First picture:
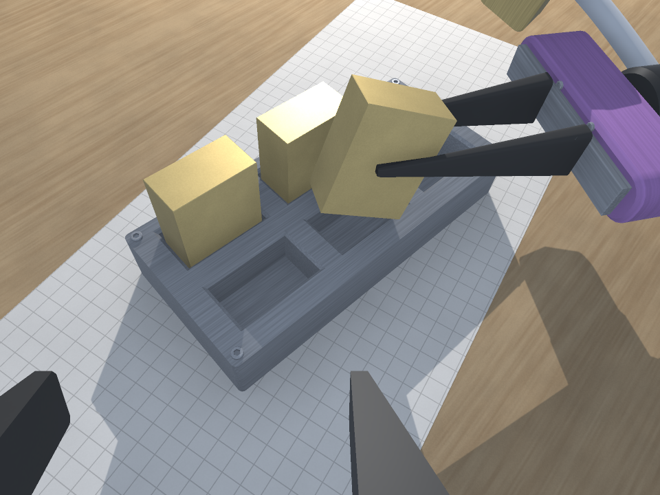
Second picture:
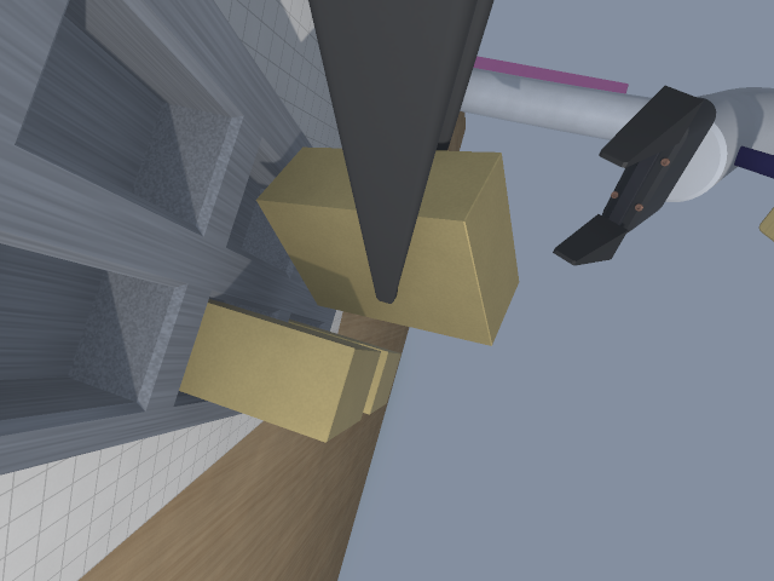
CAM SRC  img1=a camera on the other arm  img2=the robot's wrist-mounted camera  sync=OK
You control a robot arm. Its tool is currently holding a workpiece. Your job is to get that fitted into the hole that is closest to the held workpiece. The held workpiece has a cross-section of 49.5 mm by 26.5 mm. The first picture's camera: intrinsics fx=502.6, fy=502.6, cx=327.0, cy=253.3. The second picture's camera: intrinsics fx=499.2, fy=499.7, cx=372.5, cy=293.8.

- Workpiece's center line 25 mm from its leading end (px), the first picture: (371, 166)
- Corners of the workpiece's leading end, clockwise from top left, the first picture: (309, 181), (384, 189), (399, 219), (320, 213)
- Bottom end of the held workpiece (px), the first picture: (354, 200)
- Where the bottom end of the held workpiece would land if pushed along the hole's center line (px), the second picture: (280, 223)
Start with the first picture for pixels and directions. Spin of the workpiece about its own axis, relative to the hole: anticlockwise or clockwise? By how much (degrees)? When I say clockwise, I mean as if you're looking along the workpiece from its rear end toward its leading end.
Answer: 29° clockwise
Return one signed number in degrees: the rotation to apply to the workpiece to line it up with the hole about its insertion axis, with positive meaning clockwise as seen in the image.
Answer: -29
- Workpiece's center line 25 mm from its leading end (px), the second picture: (370, 239)
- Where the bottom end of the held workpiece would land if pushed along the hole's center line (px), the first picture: (352, 212)
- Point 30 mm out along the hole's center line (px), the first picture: (362, 176)
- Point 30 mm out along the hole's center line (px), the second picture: (360, 240)
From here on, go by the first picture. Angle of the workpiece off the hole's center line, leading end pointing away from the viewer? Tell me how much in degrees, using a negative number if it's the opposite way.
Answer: -15
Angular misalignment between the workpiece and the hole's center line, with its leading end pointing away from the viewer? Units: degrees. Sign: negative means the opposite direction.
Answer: -15
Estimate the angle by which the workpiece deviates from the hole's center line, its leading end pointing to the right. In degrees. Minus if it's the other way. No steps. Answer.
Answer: -14
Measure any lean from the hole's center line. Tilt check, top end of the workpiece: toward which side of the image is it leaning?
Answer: Right
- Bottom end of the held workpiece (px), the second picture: (310, 231)
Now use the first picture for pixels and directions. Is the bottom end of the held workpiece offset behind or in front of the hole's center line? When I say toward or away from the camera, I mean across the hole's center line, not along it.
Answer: In front
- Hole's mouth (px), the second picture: (278, 218)
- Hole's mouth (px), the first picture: (357, 210)
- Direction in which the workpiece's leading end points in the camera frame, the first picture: [-0.33, 0.68, 0.65]
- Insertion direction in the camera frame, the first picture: [-0.05, 0.55, 0.83]
